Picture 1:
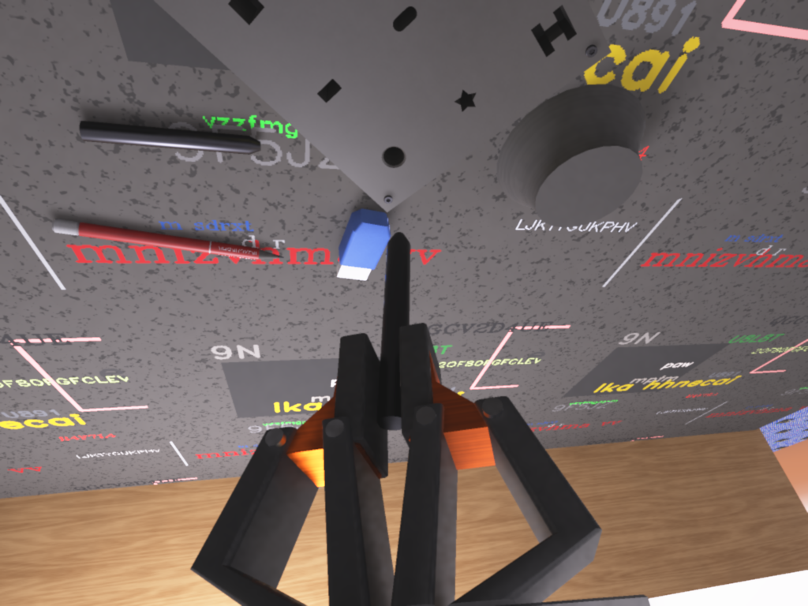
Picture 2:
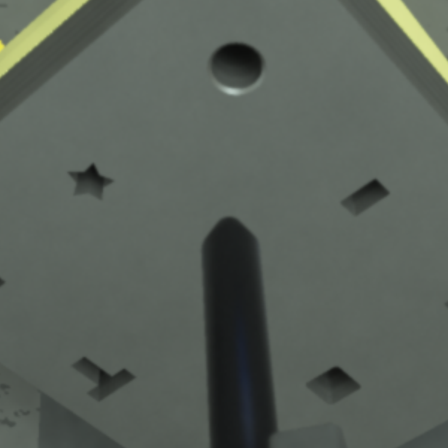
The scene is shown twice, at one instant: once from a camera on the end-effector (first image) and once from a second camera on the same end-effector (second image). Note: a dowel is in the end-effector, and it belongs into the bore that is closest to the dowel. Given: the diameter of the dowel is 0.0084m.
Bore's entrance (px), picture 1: [393, 157]
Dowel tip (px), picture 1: [399, 236]
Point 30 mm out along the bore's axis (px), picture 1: [395, 200]
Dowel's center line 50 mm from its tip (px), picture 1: [394, 350]
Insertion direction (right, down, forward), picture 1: [-0.04, -0.76, 0.65]
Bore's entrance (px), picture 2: [236, 68]
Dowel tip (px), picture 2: [229, 227]
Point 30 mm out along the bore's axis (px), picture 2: [235, 171]
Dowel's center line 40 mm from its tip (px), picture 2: [243, 430]
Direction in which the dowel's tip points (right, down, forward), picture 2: [-0.08, -0.71, 0.70]
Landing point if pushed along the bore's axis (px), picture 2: [231, 54]
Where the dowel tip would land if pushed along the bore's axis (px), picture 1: [395, 162]
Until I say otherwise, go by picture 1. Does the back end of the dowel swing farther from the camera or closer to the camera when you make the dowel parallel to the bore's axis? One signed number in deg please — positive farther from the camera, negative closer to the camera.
-0.8
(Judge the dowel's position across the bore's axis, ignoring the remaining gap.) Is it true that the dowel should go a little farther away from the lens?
No
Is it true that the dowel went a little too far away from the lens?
Yes
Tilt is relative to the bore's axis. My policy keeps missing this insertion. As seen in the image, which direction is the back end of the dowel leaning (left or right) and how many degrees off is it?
Left, 3.1 degrees
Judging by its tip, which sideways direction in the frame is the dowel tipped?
Right
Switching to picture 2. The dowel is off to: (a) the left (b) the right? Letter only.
a
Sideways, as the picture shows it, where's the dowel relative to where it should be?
Too far left
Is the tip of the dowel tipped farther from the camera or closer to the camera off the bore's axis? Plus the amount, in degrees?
Farther, 1.0°
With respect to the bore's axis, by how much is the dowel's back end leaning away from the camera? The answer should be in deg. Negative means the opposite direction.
-1.0
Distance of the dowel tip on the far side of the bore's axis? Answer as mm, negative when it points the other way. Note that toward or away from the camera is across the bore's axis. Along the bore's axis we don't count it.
-2.7
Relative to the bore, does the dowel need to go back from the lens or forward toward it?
Back from the lens, 2.7 mm.
